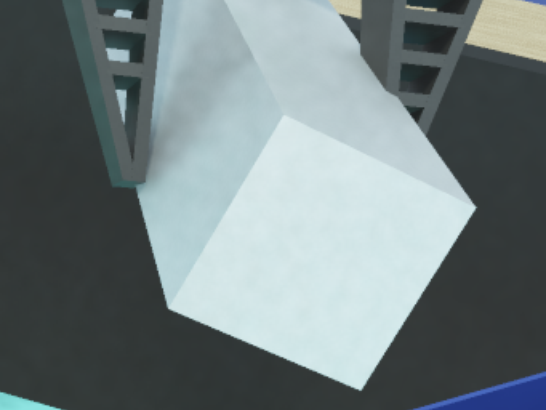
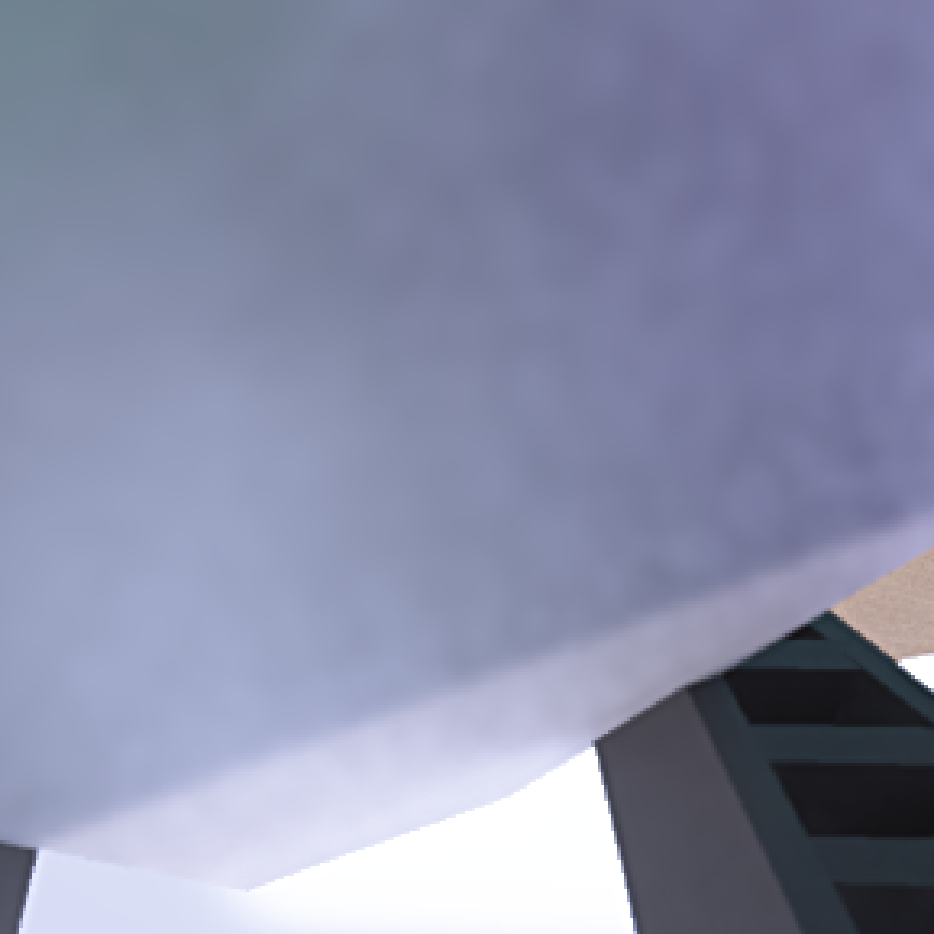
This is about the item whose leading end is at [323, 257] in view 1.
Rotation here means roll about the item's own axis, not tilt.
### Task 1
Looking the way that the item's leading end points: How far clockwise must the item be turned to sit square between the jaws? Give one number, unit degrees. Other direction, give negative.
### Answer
+20
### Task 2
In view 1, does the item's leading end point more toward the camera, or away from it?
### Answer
Toward
